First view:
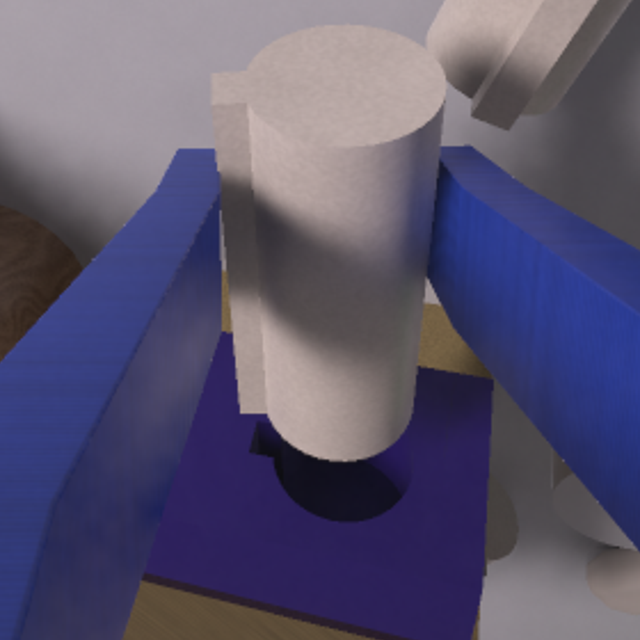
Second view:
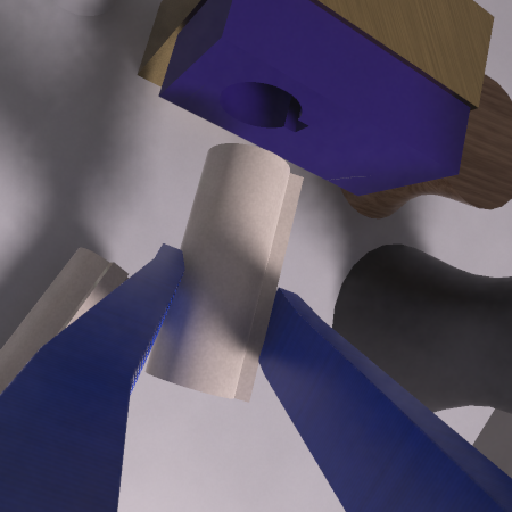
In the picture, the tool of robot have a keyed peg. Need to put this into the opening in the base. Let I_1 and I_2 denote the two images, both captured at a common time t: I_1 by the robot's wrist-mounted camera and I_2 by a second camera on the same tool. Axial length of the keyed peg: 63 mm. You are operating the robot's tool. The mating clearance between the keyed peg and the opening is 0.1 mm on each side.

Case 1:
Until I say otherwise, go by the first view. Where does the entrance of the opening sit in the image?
x=342, y=454
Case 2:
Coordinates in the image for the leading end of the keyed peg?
x=337, y=393
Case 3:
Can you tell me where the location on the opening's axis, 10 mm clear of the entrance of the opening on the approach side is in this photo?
x=343, y=421
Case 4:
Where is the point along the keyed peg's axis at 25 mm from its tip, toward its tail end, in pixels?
x=339, y=291
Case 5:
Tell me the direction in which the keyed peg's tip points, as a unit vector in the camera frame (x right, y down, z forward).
[0.08, 0.77, 0.63]
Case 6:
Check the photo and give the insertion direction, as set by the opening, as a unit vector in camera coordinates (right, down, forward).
[0.08, 0.77, 0.63]
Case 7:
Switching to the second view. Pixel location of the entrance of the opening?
x=259, y=106
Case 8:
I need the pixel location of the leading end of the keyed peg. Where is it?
x=247, y=163
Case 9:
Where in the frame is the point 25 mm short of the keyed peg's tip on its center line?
x=225, y=246
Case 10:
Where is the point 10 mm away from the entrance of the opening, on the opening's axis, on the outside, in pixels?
x=251, y=137
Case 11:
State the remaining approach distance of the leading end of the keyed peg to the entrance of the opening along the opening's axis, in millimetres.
17.7 mm
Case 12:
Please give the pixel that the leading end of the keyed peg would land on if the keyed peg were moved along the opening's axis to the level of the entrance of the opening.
x=262, y=108
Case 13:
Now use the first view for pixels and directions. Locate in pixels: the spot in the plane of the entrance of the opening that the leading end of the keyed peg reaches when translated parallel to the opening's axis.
x=336, y=453
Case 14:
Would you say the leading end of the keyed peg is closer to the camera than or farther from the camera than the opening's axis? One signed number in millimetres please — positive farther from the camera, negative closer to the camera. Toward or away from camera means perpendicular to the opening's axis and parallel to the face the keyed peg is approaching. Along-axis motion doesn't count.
0.1
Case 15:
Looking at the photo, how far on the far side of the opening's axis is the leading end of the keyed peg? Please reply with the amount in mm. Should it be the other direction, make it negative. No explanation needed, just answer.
0.1
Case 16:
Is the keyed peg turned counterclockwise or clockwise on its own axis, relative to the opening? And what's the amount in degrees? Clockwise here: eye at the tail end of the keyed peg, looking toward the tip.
15° counterclockwise
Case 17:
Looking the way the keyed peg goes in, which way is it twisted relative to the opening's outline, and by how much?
Counterclockwise, 15°
